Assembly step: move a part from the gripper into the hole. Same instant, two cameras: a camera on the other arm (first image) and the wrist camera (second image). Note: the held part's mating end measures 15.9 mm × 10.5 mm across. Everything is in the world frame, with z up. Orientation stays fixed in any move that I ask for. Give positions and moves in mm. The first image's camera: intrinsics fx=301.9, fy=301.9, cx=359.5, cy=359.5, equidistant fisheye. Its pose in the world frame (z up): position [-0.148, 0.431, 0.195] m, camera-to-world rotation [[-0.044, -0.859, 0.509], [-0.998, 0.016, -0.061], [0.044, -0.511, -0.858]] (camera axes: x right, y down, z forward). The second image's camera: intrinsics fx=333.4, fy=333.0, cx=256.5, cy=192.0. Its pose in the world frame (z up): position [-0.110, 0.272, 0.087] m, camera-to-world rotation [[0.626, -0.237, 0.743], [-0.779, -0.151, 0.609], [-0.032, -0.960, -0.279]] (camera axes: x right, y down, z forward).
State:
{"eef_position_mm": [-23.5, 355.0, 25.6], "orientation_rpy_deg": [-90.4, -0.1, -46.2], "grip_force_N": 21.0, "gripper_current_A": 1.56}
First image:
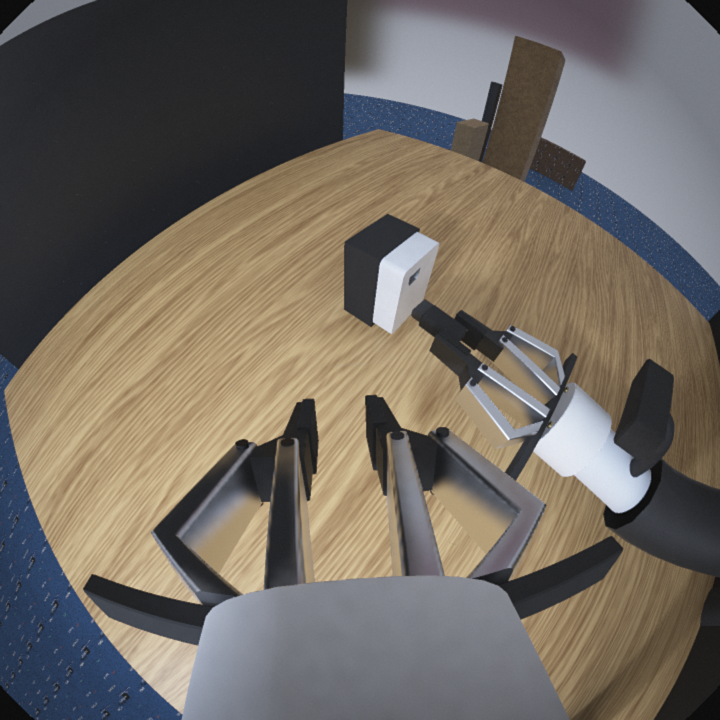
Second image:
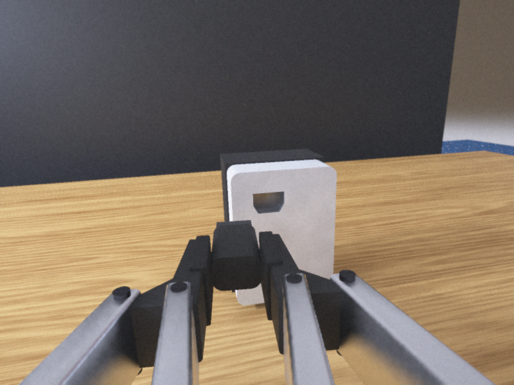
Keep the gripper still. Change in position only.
[0.0, 0.0, 0.0]
